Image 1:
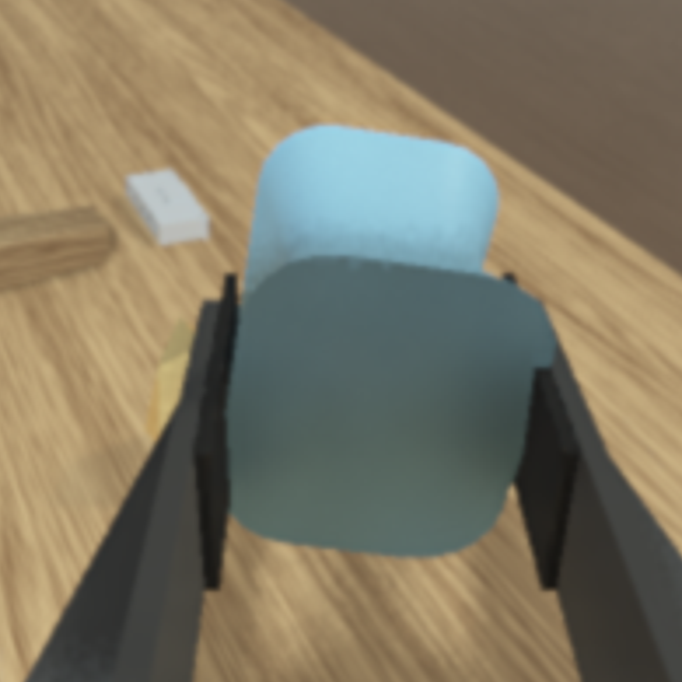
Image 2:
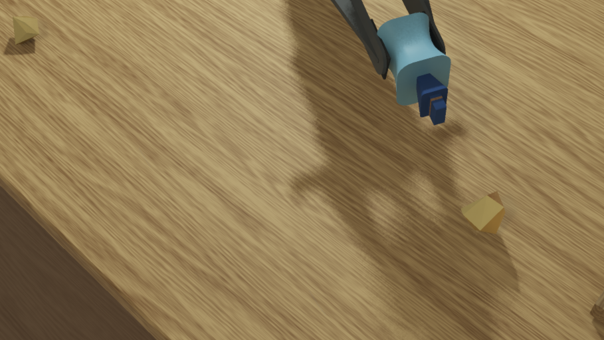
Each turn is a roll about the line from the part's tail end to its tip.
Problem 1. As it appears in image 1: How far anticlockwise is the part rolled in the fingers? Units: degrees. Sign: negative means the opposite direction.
-9
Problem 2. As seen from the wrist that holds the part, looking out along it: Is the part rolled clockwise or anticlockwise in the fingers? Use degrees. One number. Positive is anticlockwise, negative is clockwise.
-9
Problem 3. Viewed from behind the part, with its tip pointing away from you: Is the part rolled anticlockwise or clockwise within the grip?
Clockwise
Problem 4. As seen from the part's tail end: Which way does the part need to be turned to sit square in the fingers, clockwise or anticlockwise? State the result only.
Anticlockwise
